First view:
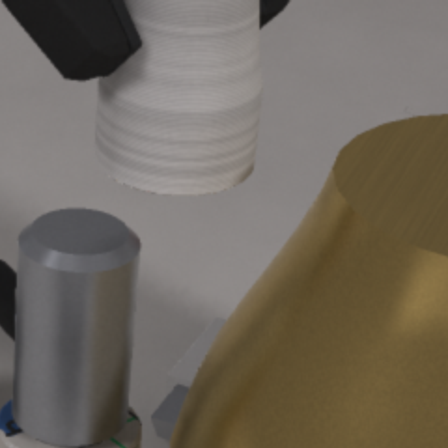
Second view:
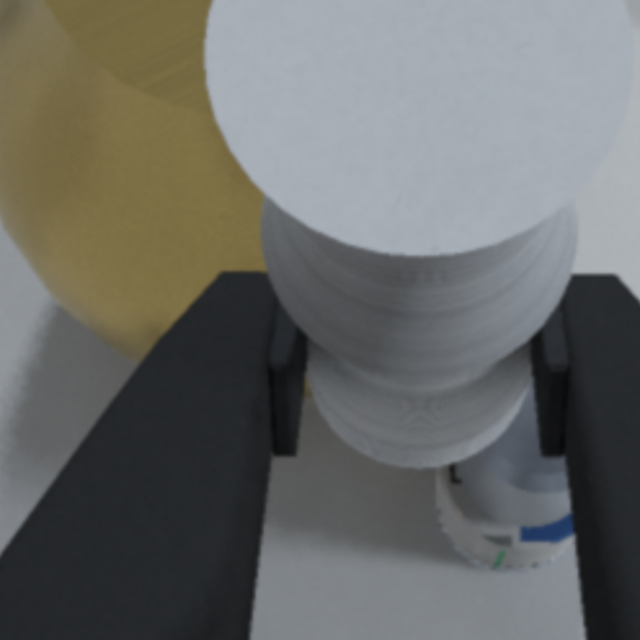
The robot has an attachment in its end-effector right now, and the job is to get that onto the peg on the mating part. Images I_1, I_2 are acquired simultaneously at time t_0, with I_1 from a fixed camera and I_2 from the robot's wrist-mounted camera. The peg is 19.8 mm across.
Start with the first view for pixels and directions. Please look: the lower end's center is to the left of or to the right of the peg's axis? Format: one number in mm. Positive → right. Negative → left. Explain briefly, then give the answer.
Lower end at [173, 159], peg at [80, 231]
Gap along the axis ≈ 10.2 mm
Pushed straight on, it lands at [169, 216]
Its miss has a component of 87.7 px right
Scale that way ≈ 6.18 px/mm
Offset = 87.7 / 6.18 = 14.2 mm
=> 14.2
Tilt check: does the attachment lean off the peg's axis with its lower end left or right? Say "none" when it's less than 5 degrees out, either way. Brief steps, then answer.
Lower end at [173, 159]
20 mm back along its center line: [184, 41]
If it were straight, that would be at [184, 41]
The difference has a component of 0.0 px right
At about 6.51 px/mm, that's 0.0 / 6.51 = 0.0 mm
Its top leans asin(0.0 / 20) = 0° that way
=> none
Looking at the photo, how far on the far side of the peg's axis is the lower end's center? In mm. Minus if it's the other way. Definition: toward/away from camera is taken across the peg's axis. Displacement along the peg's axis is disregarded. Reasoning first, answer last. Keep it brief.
The first view: lower end at [173, 159], peg at [80, 231]
The second view: lower end at [419, 357], peg at [546, 409]
Let g be the gap along the axis, d the offset away from the first view's camera, and s the offset to the right in the first view
s ≈ 14.2 mm
In the first view it looks 12.1 mm out along the axis: 0.88 g + 0.47 d - 0.01 s = 12.1
In the second view it looks 0.0 mm out along the axis: 0.21 g - 0.93 d + 0.31 s = 0.0
Solving: g = 10.2 mm, d = 7.0 mm
=> 7.0
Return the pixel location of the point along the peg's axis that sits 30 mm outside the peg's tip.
[90, 55]
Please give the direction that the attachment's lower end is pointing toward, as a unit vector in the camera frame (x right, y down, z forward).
[-0.03, 0.82, 0.57]
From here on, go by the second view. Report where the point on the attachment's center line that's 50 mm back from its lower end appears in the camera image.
[420, 219]
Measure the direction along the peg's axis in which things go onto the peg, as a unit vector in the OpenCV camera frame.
[-0.05, 0.23, 0.97]
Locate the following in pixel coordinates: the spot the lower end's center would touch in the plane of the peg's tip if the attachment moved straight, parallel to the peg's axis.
[419, 376]
